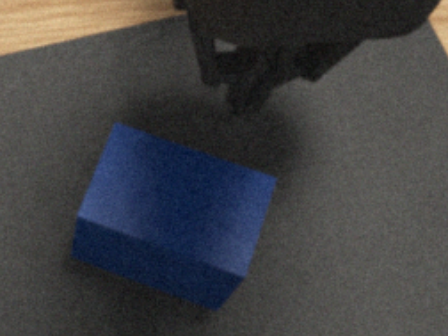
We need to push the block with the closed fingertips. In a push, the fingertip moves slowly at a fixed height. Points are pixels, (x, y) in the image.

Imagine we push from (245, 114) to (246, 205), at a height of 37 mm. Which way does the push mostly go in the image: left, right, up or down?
down

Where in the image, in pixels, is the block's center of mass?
(167, 219)

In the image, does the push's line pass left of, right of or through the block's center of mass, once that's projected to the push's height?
Right of it

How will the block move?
It slides, and turns clockwise by about 20° (seen from above).
